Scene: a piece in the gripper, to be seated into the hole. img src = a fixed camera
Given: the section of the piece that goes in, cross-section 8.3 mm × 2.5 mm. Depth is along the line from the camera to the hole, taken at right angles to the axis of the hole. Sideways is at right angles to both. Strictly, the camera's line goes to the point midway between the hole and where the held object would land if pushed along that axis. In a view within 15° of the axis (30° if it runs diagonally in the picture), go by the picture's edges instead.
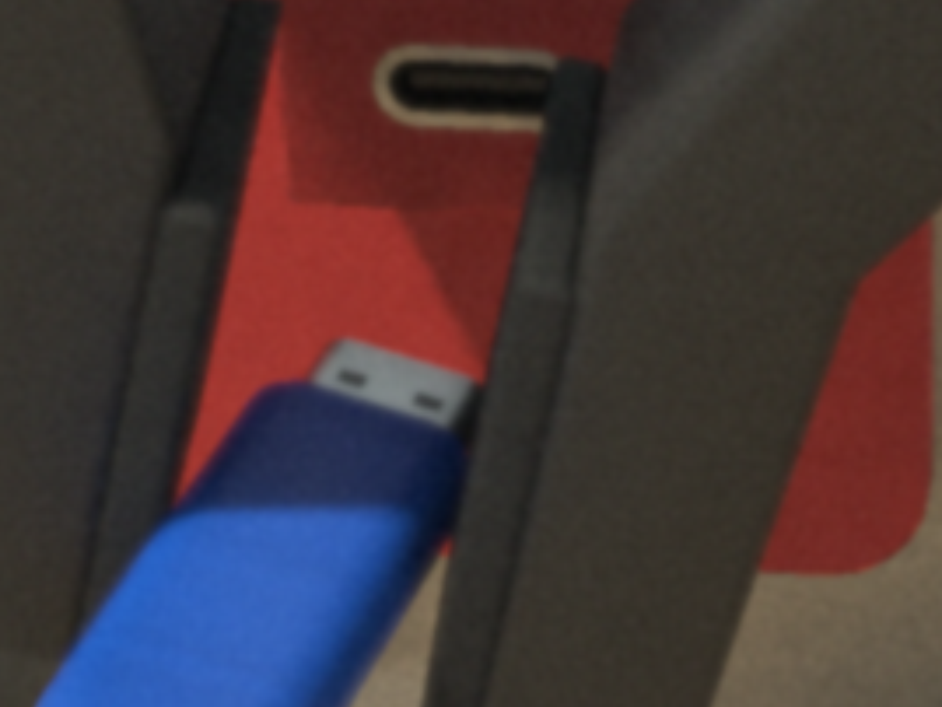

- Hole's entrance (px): [476, 87]
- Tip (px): [407, 378]
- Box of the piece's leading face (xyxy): [321, 336, 493, 421]
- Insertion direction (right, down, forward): [0.08, -0.38, 0.92]
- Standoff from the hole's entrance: 18.3 mm
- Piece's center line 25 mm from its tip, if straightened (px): [289, 663]
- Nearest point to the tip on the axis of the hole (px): [402, 258]
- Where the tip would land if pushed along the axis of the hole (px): [480, 202]
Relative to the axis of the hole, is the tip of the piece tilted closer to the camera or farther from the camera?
Closer
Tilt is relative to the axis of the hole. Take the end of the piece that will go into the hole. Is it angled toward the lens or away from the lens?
Toward the lens
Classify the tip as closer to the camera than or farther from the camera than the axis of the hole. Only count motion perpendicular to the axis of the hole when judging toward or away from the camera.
Farther
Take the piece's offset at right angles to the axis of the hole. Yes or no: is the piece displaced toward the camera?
No
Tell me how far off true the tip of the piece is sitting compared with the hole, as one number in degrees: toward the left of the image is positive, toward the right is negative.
-5.8°
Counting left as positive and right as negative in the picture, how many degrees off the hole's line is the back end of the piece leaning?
5.8°
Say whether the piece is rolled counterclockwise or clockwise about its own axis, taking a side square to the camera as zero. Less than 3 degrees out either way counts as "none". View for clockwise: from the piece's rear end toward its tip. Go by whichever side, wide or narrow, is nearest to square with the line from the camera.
Counterclockwise
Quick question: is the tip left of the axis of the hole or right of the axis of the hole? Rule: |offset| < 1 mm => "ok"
Right
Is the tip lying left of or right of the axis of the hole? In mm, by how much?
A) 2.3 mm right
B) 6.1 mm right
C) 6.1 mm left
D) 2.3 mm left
A
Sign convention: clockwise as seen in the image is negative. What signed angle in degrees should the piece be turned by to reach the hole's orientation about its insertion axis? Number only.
13.1
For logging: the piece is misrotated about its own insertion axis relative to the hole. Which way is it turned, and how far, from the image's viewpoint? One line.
clockwise 13.1 degrees
